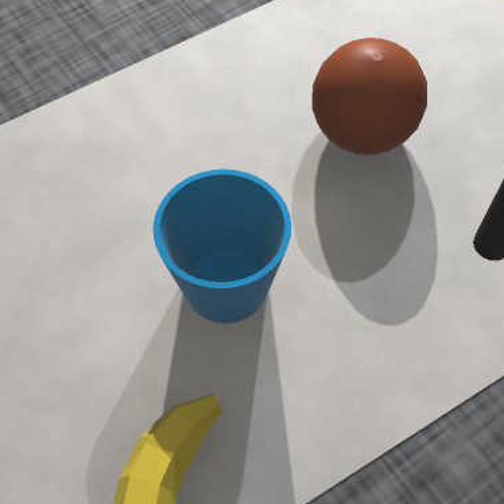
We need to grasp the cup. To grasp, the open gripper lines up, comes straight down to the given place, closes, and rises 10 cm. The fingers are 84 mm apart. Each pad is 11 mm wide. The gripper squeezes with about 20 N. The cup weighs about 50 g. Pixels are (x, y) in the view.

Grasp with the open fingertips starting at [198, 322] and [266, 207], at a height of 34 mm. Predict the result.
It's held firmly, and lifts cleanly.
